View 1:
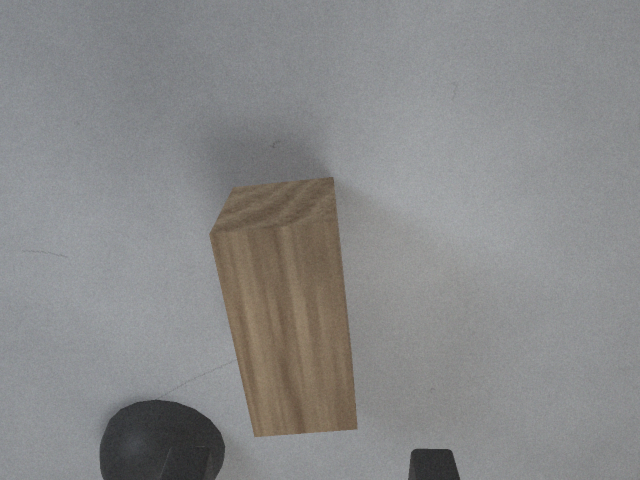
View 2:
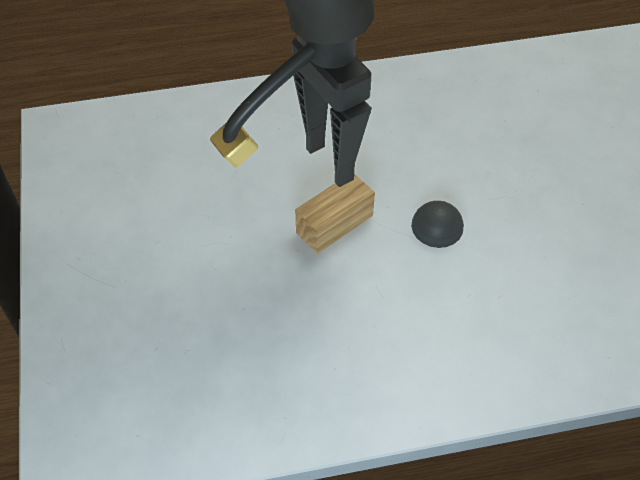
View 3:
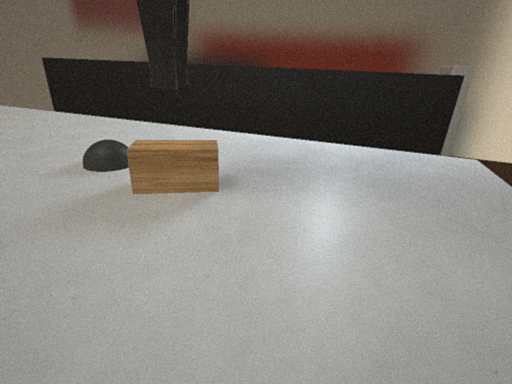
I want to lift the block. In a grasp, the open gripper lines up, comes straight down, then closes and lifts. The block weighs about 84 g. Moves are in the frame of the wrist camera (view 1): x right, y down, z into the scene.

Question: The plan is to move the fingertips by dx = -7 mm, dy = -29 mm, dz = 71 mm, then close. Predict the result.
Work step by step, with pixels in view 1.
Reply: Open fingertips: [234, 308] and [355, 309]
Their height above the table: 23 mm
Way in: clear.
The fingers overlap it by 21 mm from their tips.
Width at the pads: 40 mm
Once gripped, the pads press on it about 5° from head-on.
Weight: about 84 g
Center of mass: [294, 305], 2 mm horizontally from the middle of where it's gripped
The pads can hold that.
Answer: It's held firmly, and lifts cleanly.

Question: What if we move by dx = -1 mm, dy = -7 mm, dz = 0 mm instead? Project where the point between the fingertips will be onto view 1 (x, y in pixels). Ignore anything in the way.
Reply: [308, 449]

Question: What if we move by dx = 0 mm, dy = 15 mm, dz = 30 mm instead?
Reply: [312, 479]
